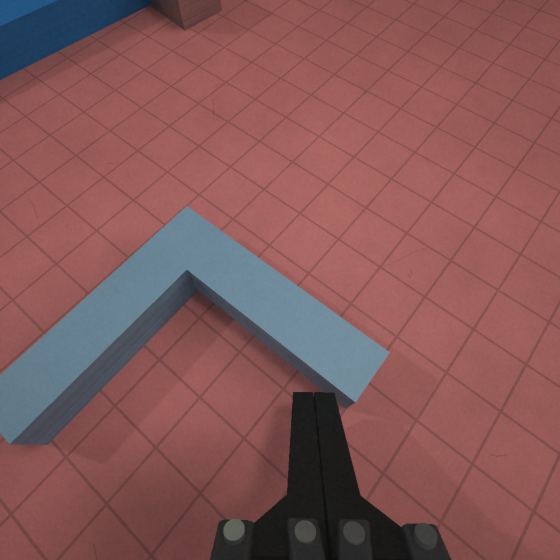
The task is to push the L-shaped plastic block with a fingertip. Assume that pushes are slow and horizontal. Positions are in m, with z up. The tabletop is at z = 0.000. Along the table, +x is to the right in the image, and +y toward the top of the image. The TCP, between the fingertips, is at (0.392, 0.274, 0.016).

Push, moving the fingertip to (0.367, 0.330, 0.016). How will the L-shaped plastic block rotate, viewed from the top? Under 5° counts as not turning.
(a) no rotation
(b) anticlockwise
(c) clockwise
b

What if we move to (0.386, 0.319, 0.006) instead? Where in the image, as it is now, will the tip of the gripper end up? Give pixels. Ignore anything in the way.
(290, 302)

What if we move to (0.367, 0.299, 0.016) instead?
(241, 342)

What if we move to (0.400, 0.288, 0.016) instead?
(333, 371)

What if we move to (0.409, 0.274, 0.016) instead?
(362, 414)

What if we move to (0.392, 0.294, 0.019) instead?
(311, 352)
